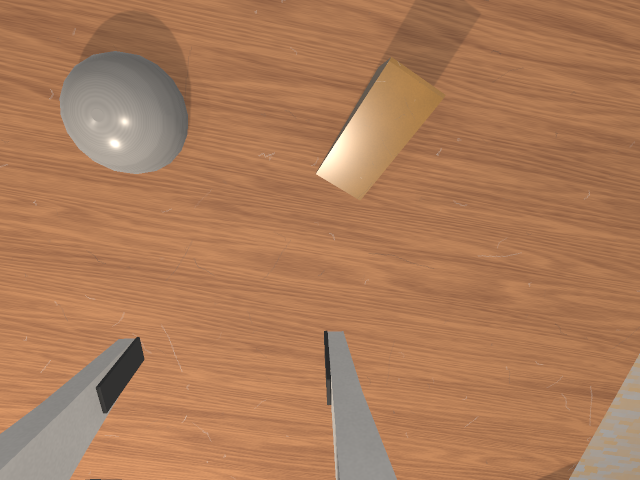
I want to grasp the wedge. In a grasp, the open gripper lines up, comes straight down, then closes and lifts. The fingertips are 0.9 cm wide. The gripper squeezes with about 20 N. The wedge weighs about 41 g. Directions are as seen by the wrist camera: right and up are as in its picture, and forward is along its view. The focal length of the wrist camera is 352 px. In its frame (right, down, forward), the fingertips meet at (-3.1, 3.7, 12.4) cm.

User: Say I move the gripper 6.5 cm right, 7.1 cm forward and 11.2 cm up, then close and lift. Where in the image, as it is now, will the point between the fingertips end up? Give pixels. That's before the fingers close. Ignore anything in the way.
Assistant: (381, 104)

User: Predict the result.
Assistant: It's held firmly, and lifts cleanly.

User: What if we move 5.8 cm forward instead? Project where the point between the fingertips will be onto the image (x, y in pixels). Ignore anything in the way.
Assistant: (261, 311)

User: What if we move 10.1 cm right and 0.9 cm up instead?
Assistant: (519, 319)

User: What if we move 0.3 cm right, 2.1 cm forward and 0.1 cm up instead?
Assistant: (253, 327)

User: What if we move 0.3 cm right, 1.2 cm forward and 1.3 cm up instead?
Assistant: (248, 302)

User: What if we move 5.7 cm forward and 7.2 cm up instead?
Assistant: (261, 171)

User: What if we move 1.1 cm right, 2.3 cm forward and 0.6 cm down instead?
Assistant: (272, 342)
